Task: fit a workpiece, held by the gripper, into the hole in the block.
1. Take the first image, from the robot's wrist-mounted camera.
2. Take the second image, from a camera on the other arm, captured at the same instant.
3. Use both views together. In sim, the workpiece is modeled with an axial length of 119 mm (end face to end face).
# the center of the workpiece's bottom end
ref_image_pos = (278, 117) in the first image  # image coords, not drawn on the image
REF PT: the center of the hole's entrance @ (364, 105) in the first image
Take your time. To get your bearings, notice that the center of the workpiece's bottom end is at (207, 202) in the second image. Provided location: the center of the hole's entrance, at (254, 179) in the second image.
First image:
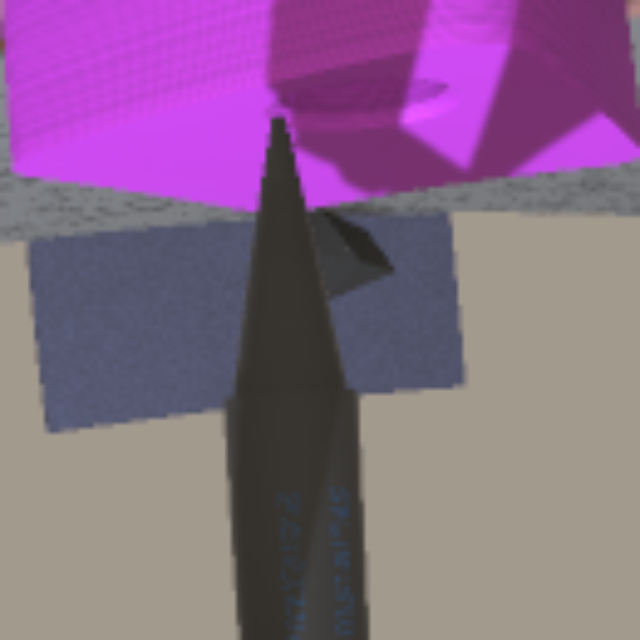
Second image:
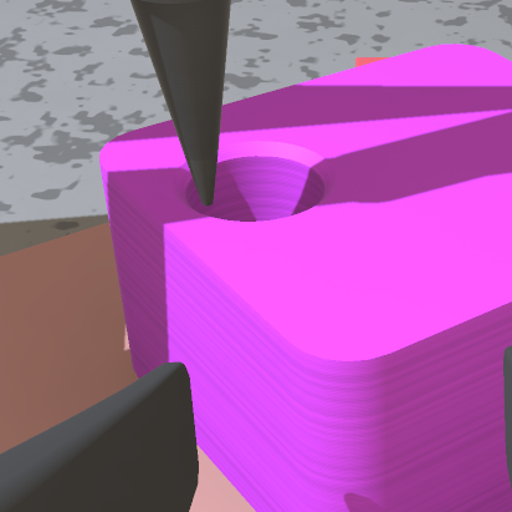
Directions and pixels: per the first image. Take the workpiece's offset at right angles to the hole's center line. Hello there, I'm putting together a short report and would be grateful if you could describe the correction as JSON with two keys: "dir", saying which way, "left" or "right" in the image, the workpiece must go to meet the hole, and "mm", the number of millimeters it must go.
{"dir": "right", "mm": 11.2}
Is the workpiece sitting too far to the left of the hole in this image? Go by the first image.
Yes
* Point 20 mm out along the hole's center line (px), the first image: (377, 245)
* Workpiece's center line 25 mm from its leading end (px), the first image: (286, 304)
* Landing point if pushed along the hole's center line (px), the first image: (276, 98)
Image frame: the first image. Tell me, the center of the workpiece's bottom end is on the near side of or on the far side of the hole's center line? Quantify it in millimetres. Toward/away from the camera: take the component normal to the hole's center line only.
8.0 mm to the near side
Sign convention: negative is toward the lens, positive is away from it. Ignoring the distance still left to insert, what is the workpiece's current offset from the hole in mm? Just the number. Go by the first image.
-8.0
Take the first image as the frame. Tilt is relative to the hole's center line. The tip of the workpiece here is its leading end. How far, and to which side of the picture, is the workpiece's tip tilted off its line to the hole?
3° to the right
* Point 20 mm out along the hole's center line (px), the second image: (246, 65)
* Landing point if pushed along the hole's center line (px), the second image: (209, 217)
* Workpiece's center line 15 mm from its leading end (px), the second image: (196, 117)
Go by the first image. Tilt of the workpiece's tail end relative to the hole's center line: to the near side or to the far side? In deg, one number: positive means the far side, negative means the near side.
-1
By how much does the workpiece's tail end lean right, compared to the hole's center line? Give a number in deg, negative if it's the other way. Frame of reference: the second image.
-1
